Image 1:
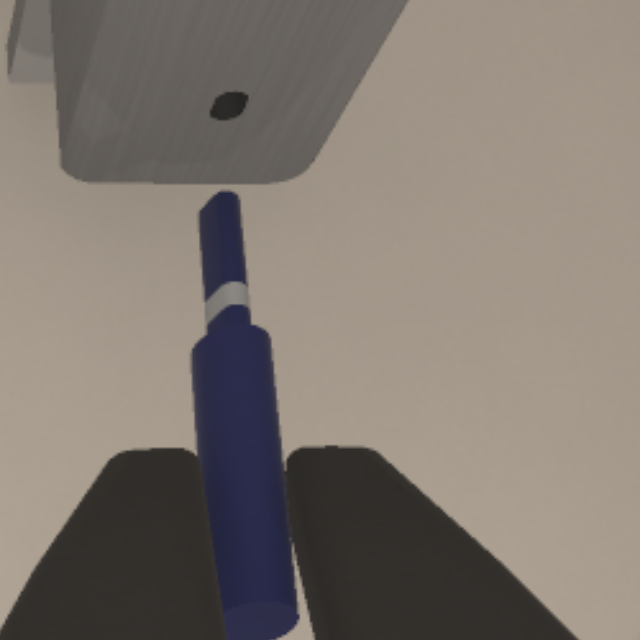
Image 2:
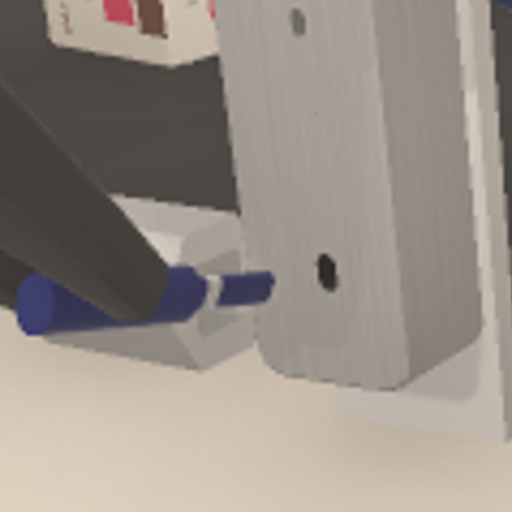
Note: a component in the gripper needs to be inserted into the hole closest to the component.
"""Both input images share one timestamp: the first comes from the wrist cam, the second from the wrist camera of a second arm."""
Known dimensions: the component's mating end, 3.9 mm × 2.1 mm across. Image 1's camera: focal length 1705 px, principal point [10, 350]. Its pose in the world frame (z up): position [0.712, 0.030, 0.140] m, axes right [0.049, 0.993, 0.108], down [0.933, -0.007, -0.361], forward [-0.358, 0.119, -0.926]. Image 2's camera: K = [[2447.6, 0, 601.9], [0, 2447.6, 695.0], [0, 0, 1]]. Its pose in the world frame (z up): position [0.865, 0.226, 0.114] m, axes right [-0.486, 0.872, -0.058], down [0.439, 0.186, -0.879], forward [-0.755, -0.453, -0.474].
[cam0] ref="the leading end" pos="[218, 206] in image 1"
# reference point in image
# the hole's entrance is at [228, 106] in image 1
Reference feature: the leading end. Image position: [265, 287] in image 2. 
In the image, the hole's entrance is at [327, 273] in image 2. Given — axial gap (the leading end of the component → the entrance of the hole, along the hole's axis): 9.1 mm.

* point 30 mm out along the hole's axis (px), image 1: [269, 476]
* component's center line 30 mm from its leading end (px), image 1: [247, 558]
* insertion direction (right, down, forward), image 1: [-0.05, -0.93, 0.36]
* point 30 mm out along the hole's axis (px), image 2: [164, 361]
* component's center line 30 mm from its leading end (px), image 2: [68, 302]
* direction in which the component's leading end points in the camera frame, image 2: [0.56, -0.19, 0.81]
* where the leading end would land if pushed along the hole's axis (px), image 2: [312, 262]
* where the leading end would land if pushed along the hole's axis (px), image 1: [207, 99]
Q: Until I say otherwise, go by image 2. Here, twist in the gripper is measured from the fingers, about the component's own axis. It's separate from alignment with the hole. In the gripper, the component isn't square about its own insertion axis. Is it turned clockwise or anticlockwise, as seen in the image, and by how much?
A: clockwise, 31°
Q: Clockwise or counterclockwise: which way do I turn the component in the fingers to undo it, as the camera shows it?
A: counterclockwise
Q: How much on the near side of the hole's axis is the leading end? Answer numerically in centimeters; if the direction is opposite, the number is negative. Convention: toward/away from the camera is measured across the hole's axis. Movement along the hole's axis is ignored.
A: -0.12
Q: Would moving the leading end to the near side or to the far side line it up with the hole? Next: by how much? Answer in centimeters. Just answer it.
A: near side, 0.12 cm
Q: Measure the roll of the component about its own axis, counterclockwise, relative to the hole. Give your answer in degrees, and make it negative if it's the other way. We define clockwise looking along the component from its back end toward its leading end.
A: -23
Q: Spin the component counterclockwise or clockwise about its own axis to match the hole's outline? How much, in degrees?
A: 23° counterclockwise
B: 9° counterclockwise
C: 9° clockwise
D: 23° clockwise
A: A
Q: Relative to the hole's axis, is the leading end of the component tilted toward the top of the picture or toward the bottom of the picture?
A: down
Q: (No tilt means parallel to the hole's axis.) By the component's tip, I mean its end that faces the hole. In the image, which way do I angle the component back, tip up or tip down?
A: Tip up
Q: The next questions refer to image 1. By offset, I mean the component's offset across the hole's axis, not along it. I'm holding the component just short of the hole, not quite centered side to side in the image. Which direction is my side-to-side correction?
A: Rightward.
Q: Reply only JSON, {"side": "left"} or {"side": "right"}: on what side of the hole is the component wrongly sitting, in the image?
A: {"side": "left"}
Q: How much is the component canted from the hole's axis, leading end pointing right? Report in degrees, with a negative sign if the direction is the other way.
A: 1
